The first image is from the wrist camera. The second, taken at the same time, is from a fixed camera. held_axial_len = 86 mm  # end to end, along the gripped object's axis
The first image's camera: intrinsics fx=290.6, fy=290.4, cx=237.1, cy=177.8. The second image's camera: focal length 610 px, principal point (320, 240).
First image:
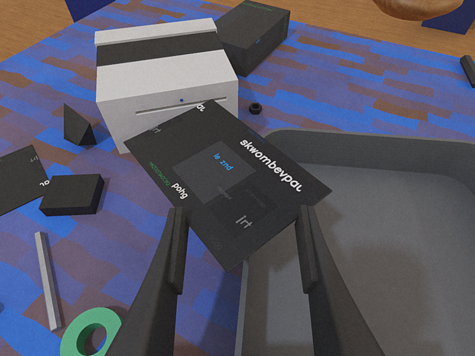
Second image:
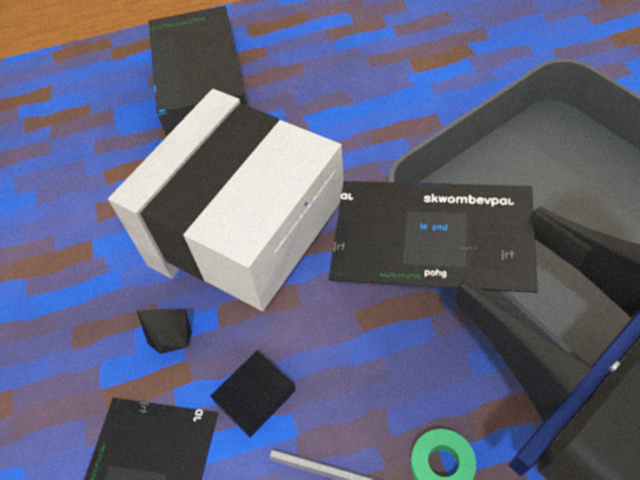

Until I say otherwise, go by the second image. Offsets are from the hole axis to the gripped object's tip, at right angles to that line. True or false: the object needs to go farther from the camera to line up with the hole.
True
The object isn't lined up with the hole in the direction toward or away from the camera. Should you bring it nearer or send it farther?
Farther
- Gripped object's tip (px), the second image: (336, 228)
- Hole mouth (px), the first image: (182, 105)
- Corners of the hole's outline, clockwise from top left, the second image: (334, 170), (334, 172), (276, 250), (275, 248)
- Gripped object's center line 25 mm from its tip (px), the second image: (391, 230)
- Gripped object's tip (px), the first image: (170, 119)
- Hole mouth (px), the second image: (306, 208)
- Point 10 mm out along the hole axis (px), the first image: (185, 116)
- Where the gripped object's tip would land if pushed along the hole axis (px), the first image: (165, 94)
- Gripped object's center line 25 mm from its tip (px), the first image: (196, 143)
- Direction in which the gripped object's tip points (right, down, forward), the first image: [-0.62, -0.58, 0.53]
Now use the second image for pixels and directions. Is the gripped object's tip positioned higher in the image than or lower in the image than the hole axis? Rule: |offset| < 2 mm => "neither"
Lower
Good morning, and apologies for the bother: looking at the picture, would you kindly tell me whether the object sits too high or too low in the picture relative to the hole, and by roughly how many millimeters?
Too low, by 2.6 mm
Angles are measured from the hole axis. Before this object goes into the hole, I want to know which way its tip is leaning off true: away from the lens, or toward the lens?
Toward the lens
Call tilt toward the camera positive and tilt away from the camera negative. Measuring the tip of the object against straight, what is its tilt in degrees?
+9°
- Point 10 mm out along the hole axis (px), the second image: (323, 216)
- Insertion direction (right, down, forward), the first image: [-0.27, -0.76, 0.59]
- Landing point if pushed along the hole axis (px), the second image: (294, 209)
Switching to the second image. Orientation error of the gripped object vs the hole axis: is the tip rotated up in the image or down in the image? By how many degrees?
21 degrees down
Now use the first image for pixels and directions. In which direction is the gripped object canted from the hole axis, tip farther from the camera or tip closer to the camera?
Farther
